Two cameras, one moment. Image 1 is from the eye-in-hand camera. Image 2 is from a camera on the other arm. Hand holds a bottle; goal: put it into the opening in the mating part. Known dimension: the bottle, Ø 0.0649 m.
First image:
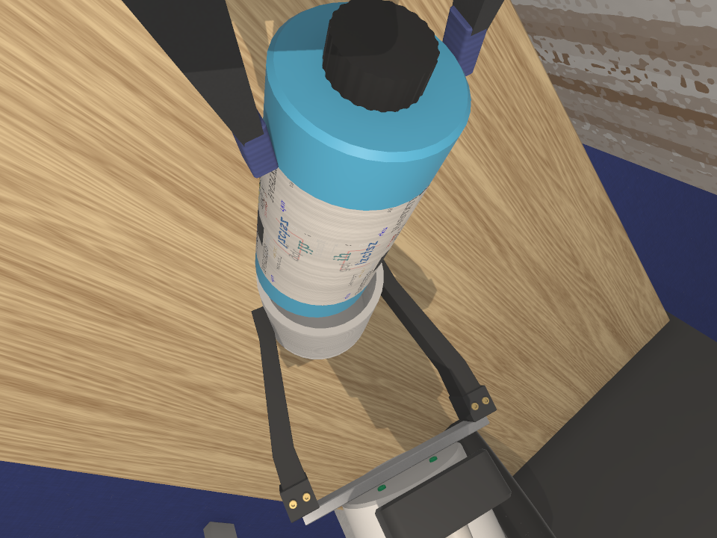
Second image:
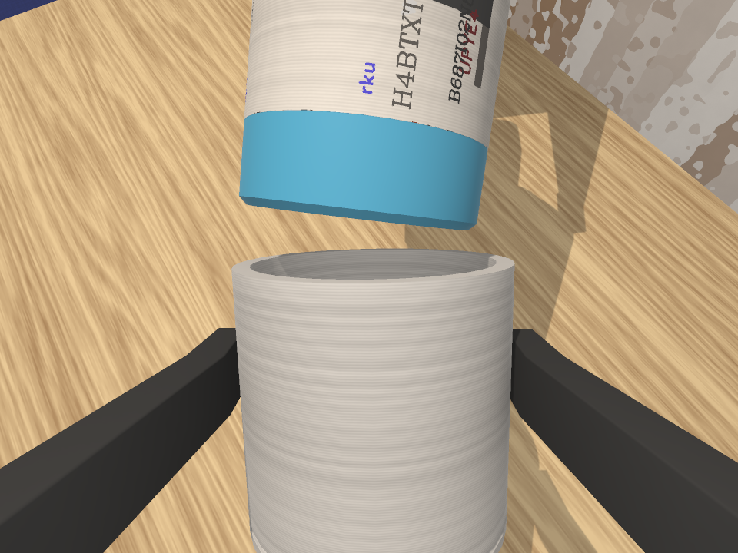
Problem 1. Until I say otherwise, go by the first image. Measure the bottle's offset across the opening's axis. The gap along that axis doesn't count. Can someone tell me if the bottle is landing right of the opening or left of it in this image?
It's landing left of it.
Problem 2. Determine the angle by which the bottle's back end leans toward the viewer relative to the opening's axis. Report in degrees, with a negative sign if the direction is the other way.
-4
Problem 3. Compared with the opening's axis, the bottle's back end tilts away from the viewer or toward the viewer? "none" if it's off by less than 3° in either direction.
Away
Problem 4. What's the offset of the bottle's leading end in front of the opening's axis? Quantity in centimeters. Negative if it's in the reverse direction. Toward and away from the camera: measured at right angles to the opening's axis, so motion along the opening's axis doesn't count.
-0.08
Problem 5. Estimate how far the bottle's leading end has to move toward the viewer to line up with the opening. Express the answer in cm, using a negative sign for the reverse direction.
0.08
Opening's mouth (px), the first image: (320, 273)
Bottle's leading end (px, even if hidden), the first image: (313, 264)
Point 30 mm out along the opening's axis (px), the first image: (322, 253)
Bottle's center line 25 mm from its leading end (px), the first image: (319, 244)
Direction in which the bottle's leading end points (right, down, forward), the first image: [-0.22, 0.41, 0.88]
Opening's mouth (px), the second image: (373, 260)
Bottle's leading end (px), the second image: (358, 217)
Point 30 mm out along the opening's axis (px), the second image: (370, 149)
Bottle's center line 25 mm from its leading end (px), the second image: (368, 125)
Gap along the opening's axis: 1.20 cm
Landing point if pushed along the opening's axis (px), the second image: (359, 259)
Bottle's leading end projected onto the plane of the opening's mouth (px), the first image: (313, 271)
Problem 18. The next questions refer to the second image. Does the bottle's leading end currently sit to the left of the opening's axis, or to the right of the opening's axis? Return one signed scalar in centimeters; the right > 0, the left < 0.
-0.38
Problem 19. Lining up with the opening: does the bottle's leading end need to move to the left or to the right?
Right
